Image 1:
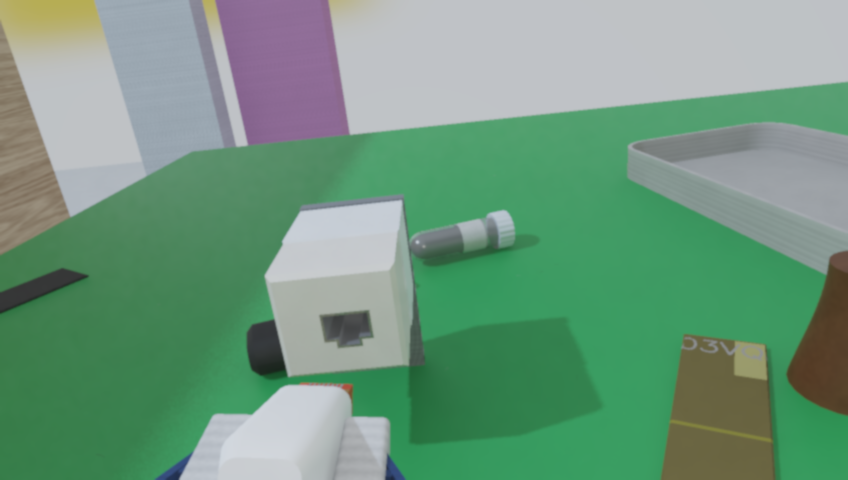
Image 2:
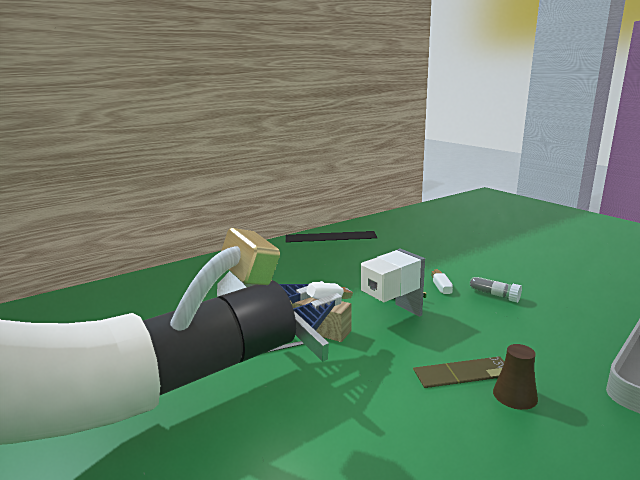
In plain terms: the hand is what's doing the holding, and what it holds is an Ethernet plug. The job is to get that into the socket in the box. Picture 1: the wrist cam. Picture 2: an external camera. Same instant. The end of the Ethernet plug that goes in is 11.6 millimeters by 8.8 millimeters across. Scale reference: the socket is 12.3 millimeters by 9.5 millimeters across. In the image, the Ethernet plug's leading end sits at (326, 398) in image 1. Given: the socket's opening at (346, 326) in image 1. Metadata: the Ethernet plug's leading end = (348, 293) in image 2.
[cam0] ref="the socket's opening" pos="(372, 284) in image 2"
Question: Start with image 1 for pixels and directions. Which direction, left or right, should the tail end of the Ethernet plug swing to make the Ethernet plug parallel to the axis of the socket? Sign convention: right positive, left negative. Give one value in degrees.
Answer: 7
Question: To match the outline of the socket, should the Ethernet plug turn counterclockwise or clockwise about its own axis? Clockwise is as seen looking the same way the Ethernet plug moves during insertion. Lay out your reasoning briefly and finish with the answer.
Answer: Across its tip, its midline runs from (301, 397) to (352, 398)
Matched to the socket, that would run from (301, 400) to (352, 395)
So it's rolled about 8° clockwise
Answer: counterclockwise
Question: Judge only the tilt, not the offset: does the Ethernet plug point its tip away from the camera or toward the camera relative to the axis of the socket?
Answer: away
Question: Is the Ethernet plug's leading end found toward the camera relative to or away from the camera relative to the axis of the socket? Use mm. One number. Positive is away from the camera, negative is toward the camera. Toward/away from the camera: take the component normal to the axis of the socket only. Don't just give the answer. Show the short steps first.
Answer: Image 1: tip at (326, 398), socket at (346, 326)
Image 2: tip at (348, 293), socket at (372, 284)
Let g be the gap along the axis, d the offset away from image 1's camera, and s the offset to the right in image 1
s ≈ -0.6 mm
In image 1 it looks 16.4 mm out along the axis: 0.51 g + 0.86 d = 16.4
In image 2 it looks 25.4 mm out along the axis: 0.79 g + 0.5 d - 0.35 s = 25.4
Solving: g = 31.7 mm, d = 0.3 mm
Answer: 0.3
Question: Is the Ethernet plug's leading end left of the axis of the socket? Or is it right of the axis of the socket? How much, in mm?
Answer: left, 0.6 mm
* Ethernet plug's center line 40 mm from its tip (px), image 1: (277, 467)
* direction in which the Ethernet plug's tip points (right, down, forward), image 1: [0.03, 0.00, 1.00]
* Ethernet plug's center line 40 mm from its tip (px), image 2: (318, 290)
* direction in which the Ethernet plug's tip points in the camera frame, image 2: [0.75, 0.13, 0.65]
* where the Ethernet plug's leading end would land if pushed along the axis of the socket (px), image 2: (372, 284)
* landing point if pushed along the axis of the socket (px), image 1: (344, 327)
